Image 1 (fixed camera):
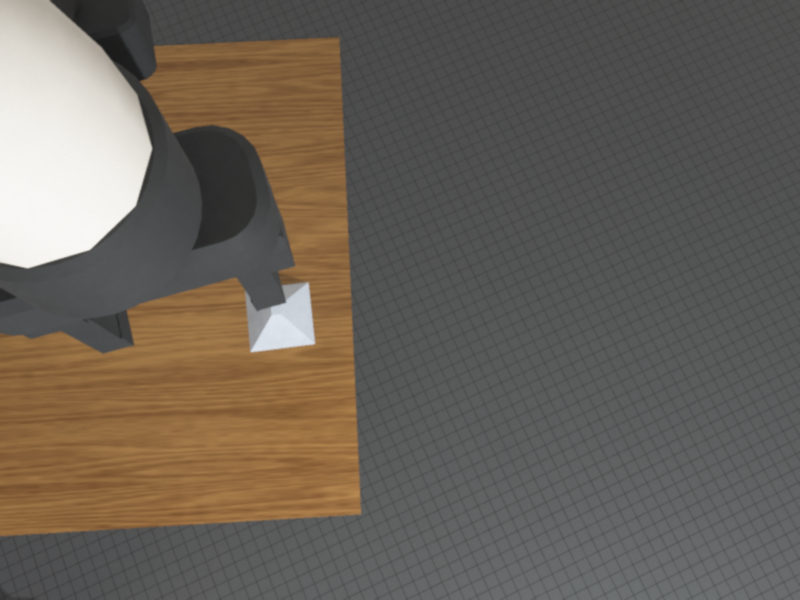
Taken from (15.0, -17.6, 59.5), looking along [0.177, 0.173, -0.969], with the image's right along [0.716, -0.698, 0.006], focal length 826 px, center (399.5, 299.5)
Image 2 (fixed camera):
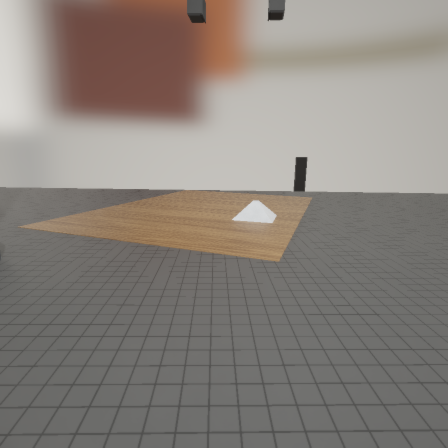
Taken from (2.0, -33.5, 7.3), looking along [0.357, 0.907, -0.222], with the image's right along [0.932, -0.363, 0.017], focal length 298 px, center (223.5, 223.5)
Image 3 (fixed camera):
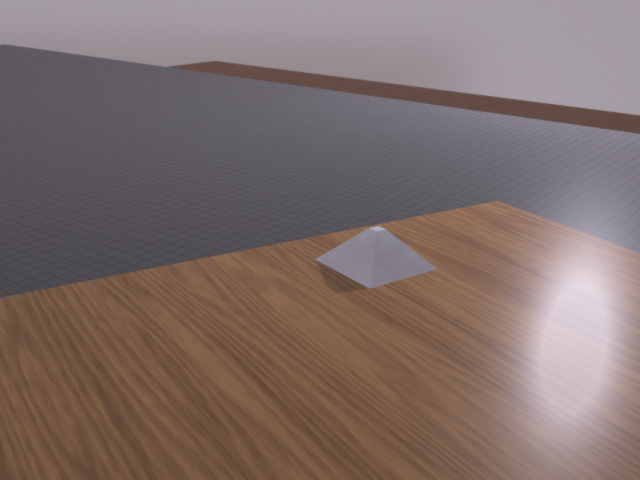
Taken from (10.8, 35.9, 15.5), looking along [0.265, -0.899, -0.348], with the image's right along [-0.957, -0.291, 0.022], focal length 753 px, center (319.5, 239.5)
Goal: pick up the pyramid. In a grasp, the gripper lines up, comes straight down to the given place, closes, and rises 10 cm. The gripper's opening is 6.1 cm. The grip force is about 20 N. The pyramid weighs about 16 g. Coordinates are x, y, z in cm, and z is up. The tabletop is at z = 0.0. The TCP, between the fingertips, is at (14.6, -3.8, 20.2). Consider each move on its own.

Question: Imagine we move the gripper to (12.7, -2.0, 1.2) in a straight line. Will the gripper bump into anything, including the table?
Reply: No.

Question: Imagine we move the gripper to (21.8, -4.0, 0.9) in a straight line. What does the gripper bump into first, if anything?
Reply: The pyramid
